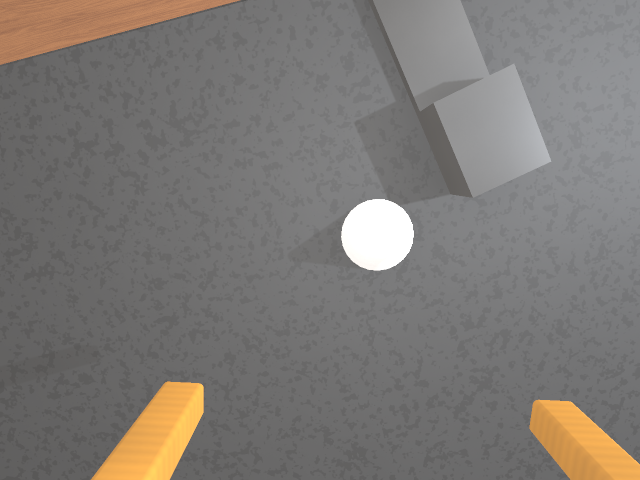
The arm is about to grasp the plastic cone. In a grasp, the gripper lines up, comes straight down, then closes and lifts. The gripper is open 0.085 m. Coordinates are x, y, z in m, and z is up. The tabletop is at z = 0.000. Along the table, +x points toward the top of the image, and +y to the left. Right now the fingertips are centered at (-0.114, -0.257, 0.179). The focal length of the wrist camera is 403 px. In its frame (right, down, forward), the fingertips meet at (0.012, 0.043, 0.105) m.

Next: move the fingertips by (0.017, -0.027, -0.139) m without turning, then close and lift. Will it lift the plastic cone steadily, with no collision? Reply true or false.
true

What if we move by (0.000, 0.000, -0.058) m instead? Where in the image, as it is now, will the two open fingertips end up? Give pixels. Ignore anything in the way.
(246, 319) and (457, 329)

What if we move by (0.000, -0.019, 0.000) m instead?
(278, 399) and (605, 415)

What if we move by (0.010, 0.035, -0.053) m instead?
(153, 298) and (373, 309)

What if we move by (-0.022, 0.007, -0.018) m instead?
(202, 433) and (474, 446)

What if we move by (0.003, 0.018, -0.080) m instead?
(215, 295) and (401, 305)

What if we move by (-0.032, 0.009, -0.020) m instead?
(198, 456) and (462, 469)

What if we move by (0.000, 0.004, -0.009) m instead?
(198, 380) and (497, 395)

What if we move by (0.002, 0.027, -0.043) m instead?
(165, 328) and (396, 339)
